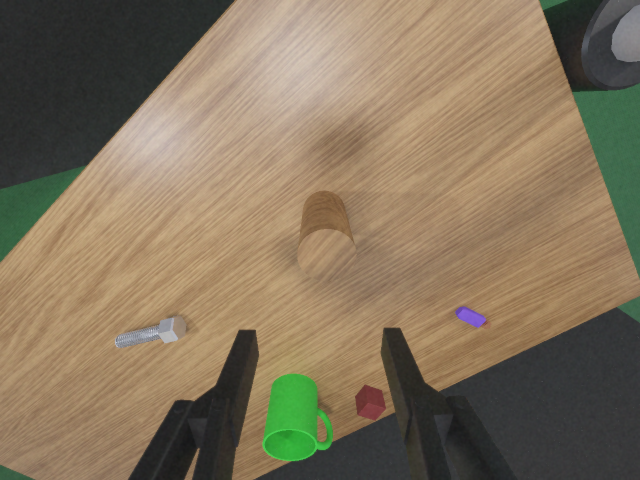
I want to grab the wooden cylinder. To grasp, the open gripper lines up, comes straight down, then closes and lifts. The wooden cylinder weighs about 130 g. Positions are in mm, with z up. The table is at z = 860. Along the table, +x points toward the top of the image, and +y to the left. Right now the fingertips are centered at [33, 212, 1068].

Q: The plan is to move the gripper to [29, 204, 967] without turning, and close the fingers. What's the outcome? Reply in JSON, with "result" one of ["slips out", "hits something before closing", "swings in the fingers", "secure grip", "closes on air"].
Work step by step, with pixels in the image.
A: Open fingertips: [288, 256] and [365, 255]
Their height above the table: 107 mm
Way in: clear.
The fingers overlap it by 3 mm from their tips.
Width at the pads: 49 mm
Once gripped, the pads press on it head-on.
Weight: about 130 g
Center of mass: [325, 229], 2 mm horizontally from the middle of where it's gripped
The pads can hold that.
Answer: {"result": "secure grip"}
